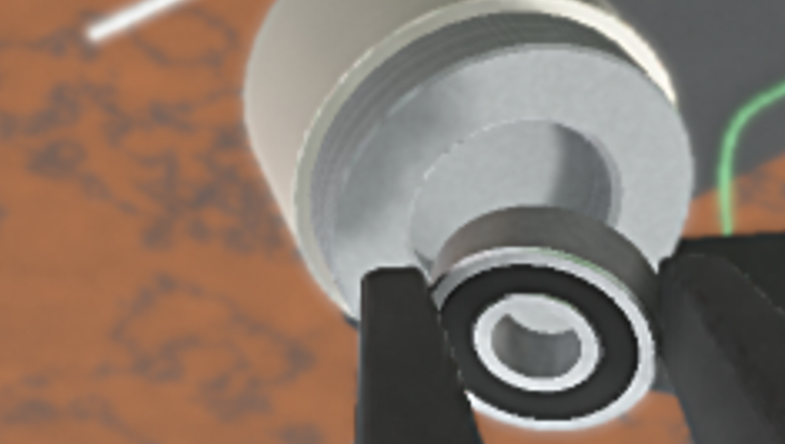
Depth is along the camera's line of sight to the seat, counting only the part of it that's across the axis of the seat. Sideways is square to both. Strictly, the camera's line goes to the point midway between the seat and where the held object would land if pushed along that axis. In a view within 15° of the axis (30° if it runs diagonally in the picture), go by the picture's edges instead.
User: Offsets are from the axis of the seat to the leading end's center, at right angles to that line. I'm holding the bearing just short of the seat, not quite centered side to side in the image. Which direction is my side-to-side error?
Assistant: Leftward.
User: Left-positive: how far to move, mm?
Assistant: -1 mm
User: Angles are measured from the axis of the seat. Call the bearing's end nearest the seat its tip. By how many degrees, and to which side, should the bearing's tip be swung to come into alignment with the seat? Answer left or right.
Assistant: 26 degrees, left
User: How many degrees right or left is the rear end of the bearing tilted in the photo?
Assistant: 26° left.
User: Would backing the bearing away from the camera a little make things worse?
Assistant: No
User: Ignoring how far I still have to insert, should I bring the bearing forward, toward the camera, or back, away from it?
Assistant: I should bring it back.
